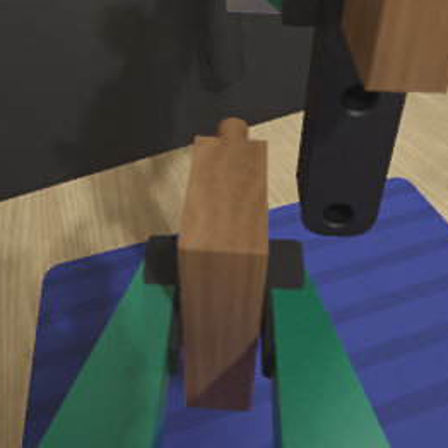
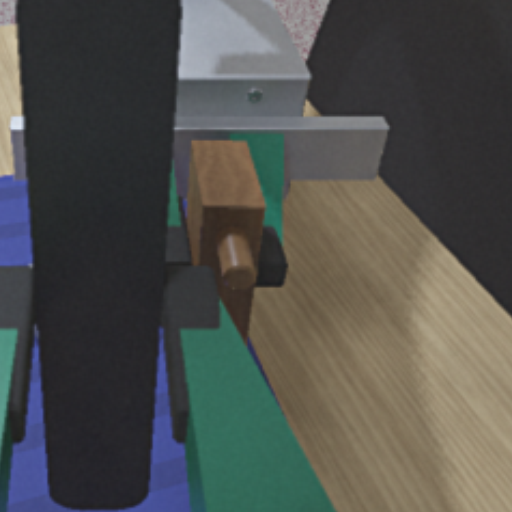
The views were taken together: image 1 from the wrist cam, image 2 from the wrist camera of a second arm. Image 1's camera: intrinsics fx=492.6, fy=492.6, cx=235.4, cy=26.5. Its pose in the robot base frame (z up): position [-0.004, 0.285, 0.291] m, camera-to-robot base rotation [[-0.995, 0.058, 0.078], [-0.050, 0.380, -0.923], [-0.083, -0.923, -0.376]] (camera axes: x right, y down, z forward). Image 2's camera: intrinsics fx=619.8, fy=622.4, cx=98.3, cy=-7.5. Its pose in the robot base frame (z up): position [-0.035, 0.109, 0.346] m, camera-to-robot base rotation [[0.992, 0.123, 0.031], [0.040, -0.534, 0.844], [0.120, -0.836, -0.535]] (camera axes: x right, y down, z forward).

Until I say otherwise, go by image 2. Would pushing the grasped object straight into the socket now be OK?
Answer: Not yet. Tilt the grasped object's rear end 4.1° to the near side, pivoting on its leading end. Shift the grasped object 29.1 mm left and 7.7 mm to the near side. Then slide it straight in.
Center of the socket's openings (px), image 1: [348, 161]
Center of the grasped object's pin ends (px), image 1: [230, 185]
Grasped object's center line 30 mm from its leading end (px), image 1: [222, 306]
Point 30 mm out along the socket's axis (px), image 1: [376, 266]
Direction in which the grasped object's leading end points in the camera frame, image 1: [0.05, -0.52, 0.85]
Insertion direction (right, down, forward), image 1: [0.01, -0.47, 0.88]
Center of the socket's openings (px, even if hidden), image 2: [101, 354]
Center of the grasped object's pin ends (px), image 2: [232, 343]
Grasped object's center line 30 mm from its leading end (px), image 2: [214, 242]
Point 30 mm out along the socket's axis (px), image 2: [100, 241]
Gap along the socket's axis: 5.4 mm
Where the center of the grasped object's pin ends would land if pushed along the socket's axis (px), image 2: [237, 366]
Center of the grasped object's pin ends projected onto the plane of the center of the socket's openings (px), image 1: [231, 170]
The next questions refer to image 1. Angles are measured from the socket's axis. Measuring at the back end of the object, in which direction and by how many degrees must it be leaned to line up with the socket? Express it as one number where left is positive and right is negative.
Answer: -2.5°
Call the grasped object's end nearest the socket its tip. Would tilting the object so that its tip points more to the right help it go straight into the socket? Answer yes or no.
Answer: no
